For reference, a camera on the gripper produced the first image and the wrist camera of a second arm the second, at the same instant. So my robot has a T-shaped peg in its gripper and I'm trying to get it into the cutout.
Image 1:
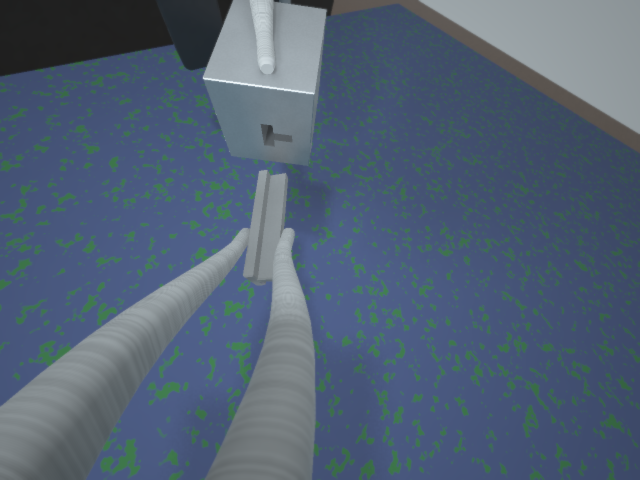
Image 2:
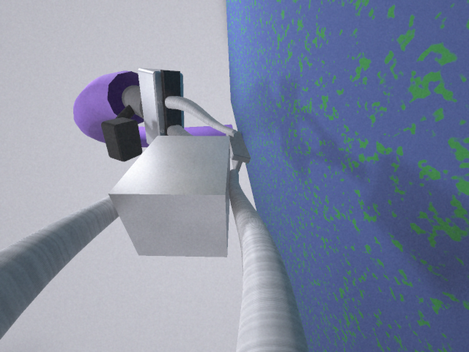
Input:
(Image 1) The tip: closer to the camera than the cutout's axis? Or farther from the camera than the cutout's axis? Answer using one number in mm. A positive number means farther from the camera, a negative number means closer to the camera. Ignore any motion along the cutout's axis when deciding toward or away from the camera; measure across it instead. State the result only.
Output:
+26.1
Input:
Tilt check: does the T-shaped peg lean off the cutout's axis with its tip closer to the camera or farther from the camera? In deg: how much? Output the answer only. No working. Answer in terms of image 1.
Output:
7 degrees farther
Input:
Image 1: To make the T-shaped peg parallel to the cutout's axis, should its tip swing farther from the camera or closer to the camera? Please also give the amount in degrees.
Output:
7 degrees closer
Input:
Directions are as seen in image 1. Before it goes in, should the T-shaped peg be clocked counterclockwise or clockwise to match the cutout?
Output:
clockwise
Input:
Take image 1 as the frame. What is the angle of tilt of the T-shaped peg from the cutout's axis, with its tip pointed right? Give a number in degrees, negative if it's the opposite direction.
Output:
-3
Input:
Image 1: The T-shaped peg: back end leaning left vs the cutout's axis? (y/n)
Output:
No
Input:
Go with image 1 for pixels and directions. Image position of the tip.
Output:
(275, 176)
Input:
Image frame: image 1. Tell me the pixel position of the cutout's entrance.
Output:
(277, 137)
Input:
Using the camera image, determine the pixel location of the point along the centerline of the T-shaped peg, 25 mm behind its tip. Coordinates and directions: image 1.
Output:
(271, 213)
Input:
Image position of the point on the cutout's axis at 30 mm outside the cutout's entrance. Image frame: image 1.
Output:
(266, 191)
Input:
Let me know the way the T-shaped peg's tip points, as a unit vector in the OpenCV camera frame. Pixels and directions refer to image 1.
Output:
[0.01, -0.87, 0.49]
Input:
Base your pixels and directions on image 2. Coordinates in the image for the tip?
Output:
(239, 164)
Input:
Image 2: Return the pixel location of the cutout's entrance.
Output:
(202, 170)
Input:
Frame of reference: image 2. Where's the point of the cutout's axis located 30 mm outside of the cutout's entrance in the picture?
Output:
(208, 150)
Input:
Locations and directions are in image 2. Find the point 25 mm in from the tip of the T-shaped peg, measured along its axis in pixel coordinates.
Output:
(235, 150)
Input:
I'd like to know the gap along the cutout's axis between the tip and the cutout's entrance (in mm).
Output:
5.0
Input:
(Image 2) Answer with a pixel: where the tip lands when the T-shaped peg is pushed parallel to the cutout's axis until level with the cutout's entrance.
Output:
(239, 168)
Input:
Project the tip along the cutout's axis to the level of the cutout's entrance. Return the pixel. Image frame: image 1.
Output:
(276, 169)
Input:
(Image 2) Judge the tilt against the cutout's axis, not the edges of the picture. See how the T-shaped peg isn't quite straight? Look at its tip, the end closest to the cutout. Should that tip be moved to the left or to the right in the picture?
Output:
Left
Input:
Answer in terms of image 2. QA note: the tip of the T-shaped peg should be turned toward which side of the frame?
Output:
Left
